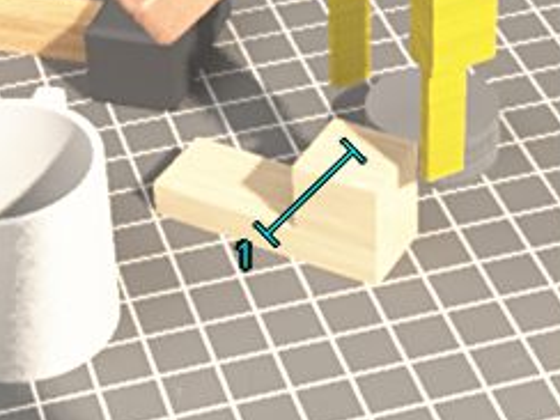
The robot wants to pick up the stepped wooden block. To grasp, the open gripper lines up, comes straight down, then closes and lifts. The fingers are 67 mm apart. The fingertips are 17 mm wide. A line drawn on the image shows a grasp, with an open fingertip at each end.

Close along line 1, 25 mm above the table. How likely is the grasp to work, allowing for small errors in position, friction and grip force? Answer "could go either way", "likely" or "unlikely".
likely
